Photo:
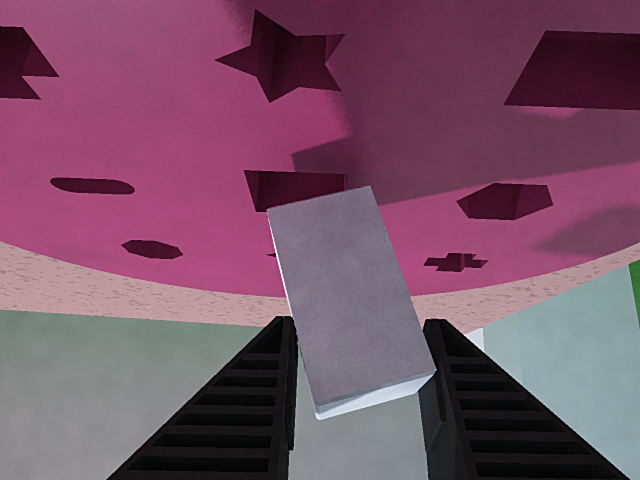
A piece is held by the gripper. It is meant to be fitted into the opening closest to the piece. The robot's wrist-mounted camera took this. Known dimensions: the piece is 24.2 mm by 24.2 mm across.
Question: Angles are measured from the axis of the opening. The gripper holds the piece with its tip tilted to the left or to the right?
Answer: The tip is tilted to the left.
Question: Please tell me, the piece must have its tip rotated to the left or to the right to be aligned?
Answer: To the right.
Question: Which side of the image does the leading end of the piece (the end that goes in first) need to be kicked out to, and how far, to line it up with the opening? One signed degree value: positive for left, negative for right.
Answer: -17°
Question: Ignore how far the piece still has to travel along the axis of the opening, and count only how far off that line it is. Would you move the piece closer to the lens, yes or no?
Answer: No
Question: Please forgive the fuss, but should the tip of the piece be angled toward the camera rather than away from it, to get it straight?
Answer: Yes
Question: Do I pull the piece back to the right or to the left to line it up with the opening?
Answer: left
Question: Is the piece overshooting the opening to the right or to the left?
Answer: right
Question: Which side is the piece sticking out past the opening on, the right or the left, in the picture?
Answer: right
